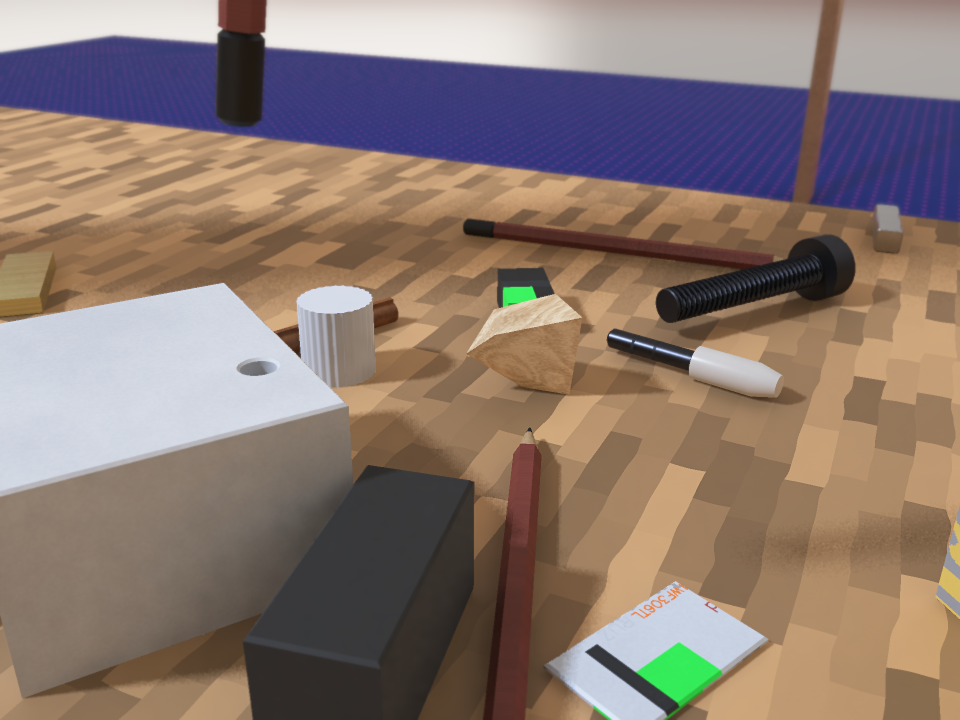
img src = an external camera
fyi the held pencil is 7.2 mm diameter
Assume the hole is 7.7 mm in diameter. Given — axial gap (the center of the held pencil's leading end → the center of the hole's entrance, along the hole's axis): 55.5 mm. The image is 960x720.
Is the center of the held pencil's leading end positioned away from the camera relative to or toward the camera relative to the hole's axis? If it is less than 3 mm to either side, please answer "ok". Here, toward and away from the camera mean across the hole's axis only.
toward
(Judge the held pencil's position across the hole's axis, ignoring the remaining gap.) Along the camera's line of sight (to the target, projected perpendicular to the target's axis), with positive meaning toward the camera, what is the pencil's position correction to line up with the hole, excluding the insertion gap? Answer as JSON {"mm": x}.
{"mm": -27.1}
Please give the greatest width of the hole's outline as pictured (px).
38
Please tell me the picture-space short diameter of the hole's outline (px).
16
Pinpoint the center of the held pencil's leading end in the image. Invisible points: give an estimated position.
[238, 123]
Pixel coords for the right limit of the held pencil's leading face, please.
[255, 124]
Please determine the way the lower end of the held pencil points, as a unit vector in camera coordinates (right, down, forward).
[-0.14, 0.90, 0.42]
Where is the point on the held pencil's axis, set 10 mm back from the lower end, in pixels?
[240, 58]
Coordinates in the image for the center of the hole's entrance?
[258, 366]
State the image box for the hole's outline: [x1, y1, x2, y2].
[239, 358, 277, 374]
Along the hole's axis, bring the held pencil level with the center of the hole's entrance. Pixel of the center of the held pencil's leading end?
[269, 428]
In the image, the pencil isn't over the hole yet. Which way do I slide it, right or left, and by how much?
Left, 0.9 mm
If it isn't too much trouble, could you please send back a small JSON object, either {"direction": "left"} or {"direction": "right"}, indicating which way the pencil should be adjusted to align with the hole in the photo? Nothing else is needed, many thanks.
{"direction": "left"}
